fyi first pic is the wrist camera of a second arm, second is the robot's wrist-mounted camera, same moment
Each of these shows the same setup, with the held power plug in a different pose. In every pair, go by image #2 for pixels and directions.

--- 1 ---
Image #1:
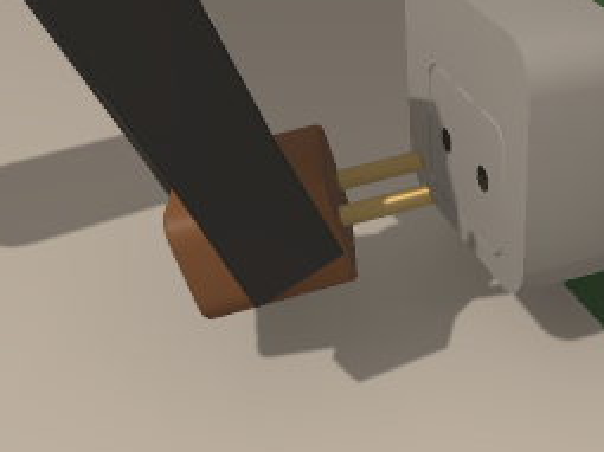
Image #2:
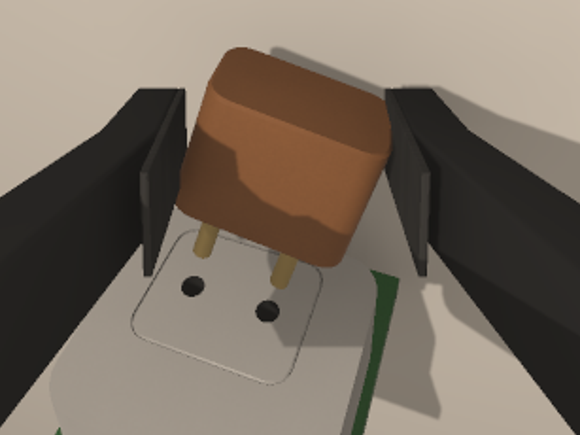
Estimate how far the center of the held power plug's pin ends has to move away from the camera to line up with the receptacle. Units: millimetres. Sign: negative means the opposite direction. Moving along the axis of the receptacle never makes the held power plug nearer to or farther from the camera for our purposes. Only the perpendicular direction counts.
-2
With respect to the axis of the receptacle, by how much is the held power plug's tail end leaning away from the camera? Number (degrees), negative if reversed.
+5
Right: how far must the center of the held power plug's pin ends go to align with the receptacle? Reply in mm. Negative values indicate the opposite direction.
-3
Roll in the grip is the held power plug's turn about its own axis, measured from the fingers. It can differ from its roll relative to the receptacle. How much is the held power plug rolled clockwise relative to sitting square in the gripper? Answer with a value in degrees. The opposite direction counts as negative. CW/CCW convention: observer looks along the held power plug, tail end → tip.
+11
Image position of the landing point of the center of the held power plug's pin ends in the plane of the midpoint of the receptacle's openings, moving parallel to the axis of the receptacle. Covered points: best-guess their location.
(241,289)

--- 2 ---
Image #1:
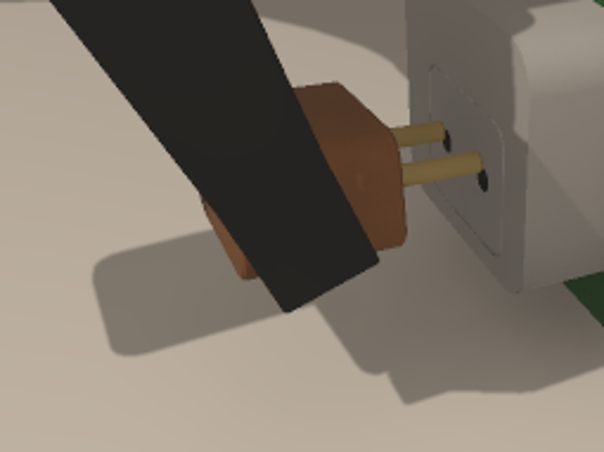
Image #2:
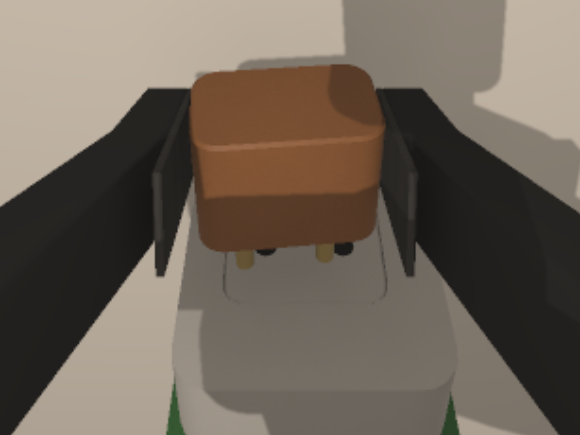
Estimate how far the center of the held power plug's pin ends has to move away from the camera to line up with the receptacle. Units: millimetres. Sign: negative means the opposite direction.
+6
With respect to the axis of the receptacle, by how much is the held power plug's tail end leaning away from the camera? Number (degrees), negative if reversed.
0
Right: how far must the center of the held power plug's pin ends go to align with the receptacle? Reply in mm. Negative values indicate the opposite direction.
+5
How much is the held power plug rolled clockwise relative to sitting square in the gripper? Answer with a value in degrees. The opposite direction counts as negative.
-5
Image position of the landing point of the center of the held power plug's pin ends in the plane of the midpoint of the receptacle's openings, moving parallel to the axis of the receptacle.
(285,267)

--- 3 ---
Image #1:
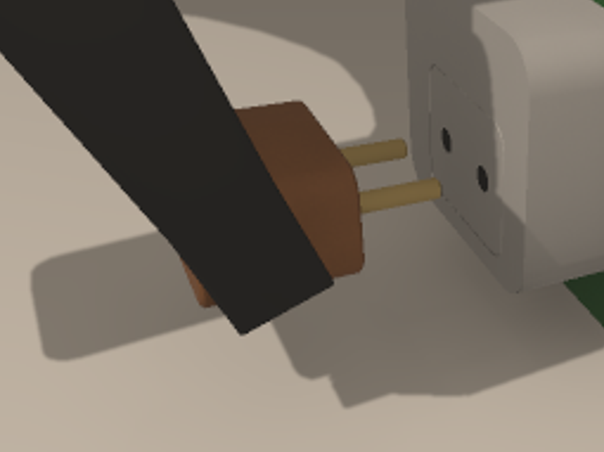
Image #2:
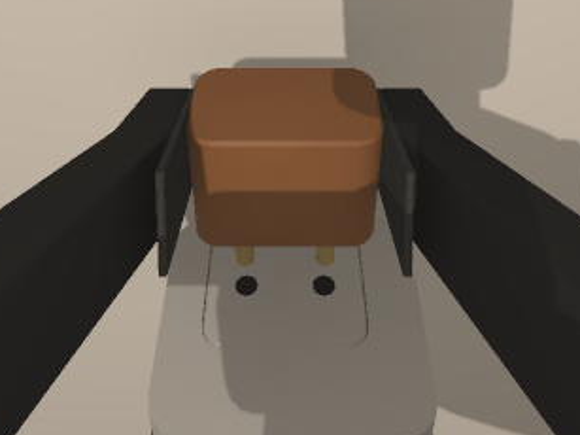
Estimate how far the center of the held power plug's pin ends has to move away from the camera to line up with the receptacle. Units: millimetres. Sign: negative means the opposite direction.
0
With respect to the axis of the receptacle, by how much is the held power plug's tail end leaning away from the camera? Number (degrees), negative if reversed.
0
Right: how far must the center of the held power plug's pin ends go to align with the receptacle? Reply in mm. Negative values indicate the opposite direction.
0
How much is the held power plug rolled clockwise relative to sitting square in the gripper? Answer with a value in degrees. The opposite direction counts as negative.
0
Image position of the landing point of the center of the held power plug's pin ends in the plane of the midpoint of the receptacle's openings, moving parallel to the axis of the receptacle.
(285,285)

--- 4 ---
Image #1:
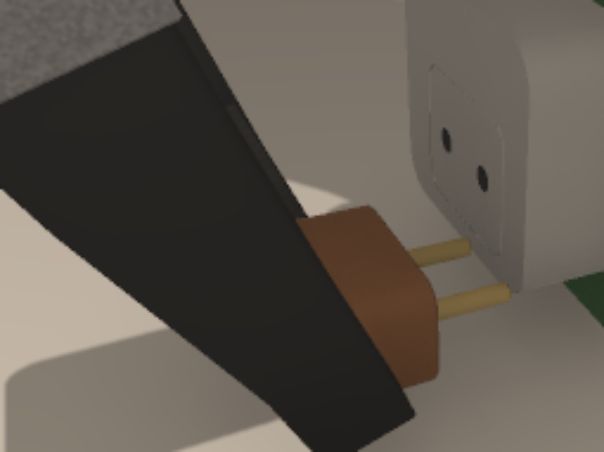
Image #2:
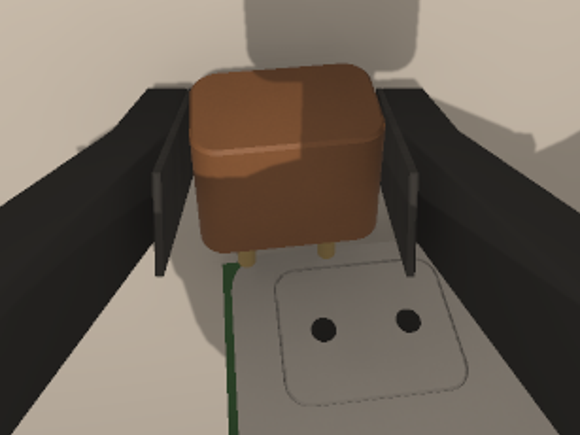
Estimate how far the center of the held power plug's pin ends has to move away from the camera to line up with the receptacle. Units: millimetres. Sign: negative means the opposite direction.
-14
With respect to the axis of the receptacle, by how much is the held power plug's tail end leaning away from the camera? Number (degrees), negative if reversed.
0
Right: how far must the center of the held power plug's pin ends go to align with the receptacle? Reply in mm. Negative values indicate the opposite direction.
+19
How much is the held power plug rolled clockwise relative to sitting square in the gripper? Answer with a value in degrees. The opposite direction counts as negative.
-6
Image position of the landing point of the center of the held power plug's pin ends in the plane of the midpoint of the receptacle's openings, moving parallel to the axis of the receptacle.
(286,260)

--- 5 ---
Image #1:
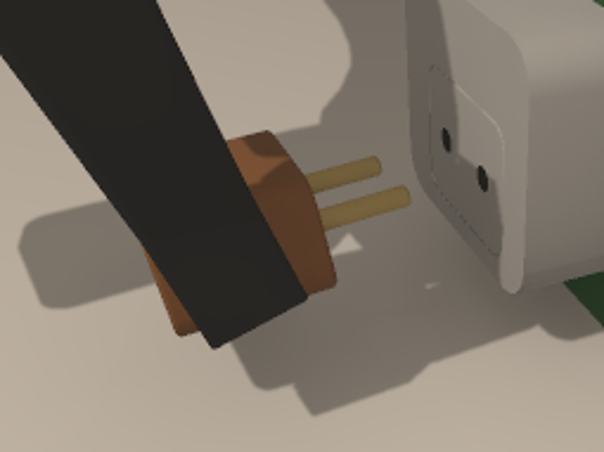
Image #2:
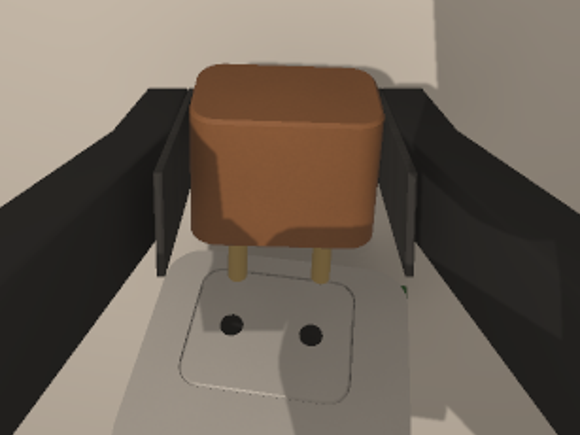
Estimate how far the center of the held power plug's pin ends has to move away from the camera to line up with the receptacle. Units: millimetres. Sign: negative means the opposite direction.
-2
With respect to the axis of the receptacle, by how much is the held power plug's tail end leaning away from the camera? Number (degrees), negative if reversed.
+7
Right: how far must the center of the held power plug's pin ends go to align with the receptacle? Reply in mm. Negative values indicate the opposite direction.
-2
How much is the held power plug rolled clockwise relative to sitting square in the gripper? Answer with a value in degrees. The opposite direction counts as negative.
0
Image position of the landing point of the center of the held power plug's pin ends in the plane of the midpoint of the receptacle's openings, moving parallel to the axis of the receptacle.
(278,321)

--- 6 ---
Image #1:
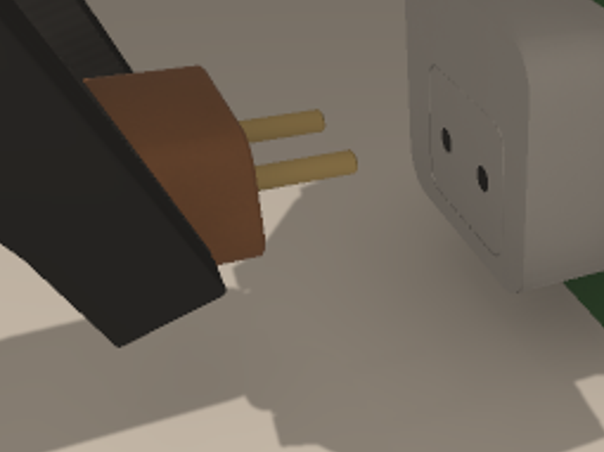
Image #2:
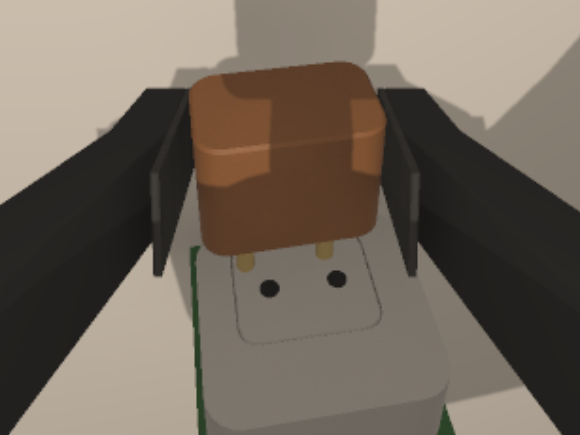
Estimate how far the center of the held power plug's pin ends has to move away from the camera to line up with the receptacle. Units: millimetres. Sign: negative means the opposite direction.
+14
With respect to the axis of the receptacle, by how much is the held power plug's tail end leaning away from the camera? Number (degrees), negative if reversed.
0
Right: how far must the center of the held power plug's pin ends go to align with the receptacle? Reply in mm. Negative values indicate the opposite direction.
+5
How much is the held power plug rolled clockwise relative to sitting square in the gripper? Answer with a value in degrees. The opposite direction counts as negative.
-10
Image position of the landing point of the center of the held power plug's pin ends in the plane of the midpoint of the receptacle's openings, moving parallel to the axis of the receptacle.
(284,332)
